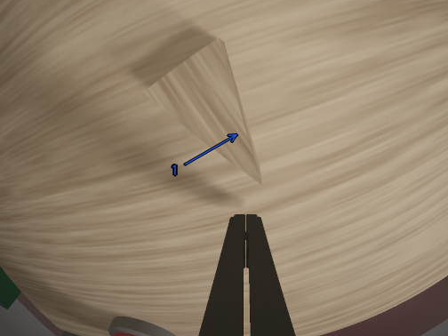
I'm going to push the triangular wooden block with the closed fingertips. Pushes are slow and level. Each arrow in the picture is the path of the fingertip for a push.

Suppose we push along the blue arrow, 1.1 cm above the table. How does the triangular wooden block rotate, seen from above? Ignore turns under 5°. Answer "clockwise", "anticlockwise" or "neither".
anticlockwise
